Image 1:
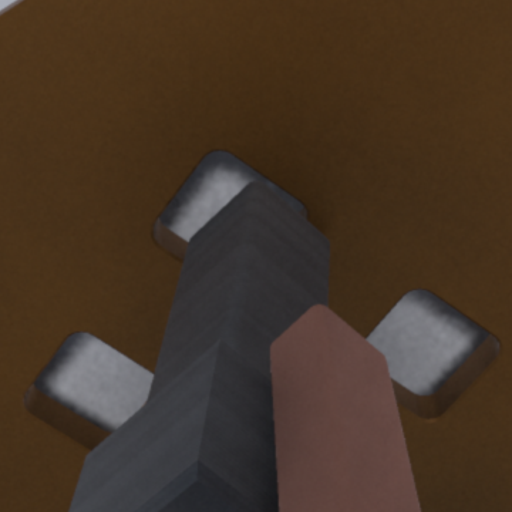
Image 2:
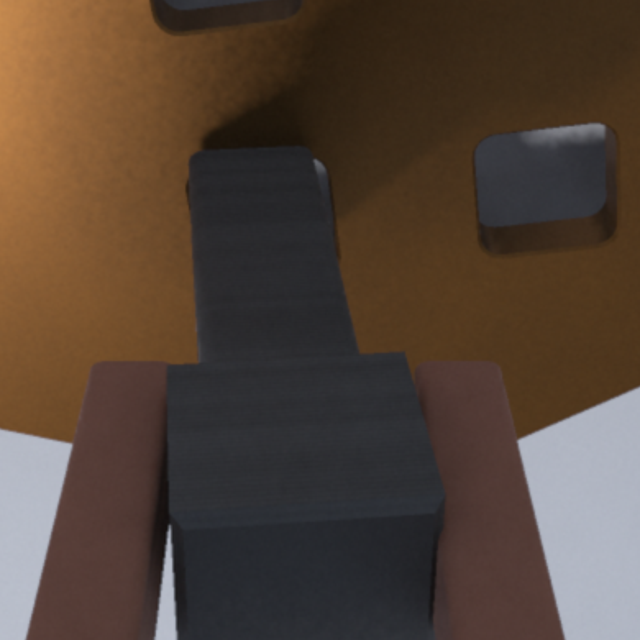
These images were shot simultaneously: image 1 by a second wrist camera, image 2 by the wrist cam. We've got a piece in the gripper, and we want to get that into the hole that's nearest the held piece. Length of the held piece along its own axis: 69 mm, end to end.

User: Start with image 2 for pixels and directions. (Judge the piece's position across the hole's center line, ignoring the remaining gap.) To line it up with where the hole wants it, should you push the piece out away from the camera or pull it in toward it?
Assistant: Push out

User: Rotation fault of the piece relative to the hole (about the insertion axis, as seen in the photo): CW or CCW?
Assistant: CW

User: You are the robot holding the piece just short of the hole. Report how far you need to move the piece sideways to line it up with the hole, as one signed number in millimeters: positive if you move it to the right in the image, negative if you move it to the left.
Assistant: +2 mm

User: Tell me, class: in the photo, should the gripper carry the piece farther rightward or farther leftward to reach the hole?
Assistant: It should carry it farther rightward.

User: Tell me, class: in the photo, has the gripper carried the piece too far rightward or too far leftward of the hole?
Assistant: It has carried it too far leftward.

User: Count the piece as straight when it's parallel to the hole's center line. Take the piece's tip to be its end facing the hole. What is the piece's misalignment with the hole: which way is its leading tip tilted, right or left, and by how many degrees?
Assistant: Left, 5 degrees

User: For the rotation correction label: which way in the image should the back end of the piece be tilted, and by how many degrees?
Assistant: Left, 5°

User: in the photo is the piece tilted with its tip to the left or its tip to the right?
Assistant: left
